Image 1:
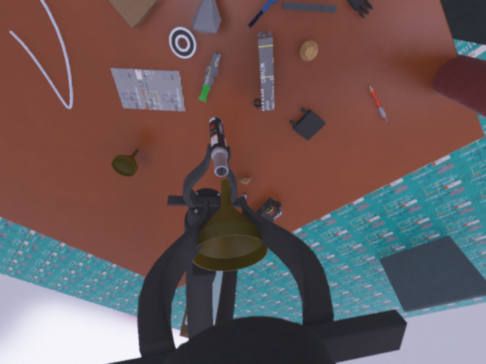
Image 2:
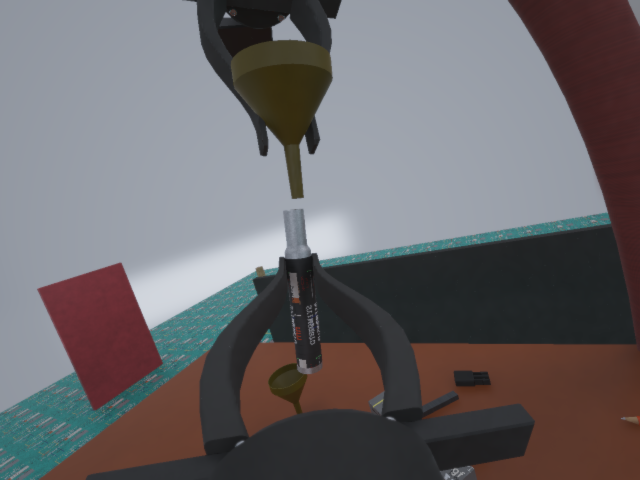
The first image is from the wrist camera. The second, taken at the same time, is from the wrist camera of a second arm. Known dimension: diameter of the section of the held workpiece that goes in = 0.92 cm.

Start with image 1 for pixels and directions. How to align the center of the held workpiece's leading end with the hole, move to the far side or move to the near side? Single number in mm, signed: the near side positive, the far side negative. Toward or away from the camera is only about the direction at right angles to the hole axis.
7.7
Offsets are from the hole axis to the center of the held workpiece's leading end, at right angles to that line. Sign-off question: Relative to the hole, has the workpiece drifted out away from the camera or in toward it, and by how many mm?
Out away from the camera, 7.7 mm
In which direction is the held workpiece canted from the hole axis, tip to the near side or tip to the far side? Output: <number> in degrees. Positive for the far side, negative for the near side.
-4
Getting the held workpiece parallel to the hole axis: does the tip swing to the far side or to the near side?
Far side
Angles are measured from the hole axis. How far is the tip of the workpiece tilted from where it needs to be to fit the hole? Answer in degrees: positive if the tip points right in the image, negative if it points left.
+2°
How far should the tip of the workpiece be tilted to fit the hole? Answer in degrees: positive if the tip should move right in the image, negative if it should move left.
-2°
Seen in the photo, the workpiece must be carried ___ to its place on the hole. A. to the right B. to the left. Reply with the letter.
B
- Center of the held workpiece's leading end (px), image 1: [224, 181]
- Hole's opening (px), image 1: [221, 171]
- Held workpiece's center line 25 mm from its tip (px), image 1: [226, 202]
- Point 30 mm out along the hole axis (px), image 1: [224, 193]
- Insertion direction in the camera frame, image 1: [-0.15, -0.65, 0.74]
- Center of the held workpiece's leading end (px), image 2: [297, 198]
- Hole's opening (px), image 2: [293, 209]
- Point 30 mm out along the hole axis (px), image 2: [287, 160]
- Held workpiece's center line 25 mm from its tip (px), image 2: [292, 155]
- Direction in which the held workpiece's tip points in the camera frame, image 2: [0.11, 0.98, 0.19]
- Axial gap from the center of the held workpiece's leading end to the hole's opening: 6.2 mm
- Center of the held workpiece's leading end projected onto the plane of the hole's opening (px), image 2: [298, 208]
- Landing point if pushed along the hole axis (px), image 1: [224, 177]
